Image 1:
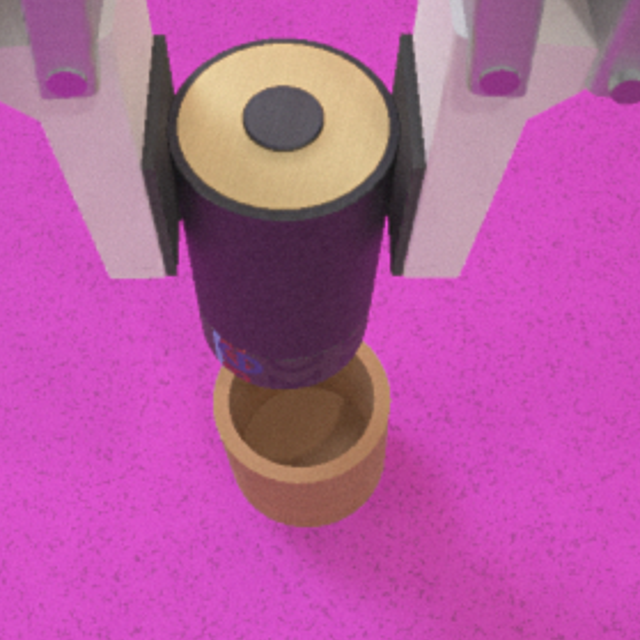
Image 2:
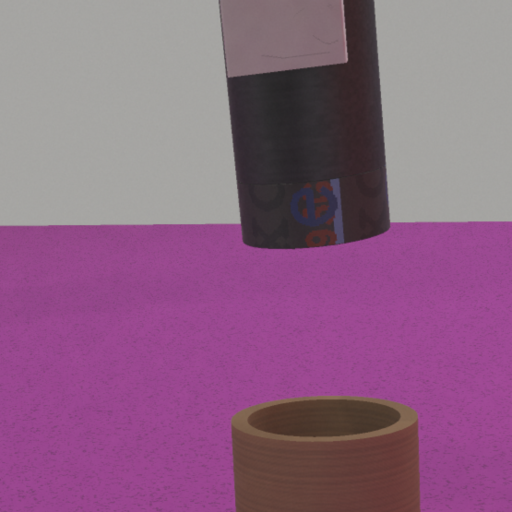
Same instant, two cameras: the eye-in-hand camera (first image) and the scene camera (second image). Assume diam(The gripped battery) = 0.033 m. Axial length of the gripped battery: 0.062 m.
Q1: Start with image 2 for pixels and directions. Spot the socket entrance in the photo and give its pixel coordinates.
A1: (323, 417)
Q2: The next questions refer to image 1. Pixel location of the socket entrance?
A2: (301, 397)
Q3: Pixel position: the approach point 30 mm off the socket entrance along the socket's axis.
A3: (294, 340)
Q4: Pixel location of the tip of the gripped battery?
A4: (284, 312)
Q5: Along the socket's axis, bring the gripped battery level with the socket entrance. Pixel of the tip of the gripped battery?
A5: (295, 398)
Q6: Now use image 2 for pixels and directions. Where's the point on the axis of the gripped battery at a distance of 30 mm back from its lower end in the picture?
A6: (304, 101)
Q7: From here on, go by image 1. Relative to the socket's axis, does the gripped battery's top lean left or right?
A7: right
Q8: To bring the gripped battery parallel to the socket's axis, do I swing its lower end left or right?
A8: right
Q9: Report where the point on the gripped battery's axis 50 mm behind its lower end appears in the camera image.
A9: (283, 165)
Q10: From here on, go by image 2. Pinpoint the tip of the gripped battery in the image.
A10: (315, 234)
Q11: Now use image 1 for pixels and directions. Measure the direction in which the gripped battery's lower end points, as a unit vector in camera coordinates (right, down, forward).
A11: [0.02, 0.31, 0.95]
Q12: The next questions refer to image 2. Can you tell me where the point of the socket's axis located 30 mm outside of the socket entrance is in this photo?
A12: (317, 289)
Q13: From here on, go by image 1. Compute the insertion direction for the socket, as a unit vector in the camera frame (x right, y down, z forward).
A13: [0.08, 0.35, 0.93]
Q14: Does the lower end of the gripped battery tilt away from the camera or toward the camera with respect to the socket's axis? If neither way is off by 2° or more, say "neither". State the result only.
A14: away
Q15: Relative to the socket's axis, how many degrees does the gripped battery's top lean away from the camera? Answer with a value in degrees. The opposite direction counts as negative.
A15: -3
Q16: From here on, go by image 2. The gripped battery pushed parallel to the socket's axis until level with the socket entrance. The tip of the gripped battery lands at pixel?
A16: (323, 415)
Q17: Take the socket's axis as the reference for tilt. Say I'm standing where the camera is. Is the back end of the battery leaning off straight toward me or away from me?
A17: Toward
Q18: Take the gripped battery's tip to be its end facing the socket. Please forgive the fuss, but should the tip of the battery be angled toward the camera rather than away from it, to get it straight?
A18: Yes
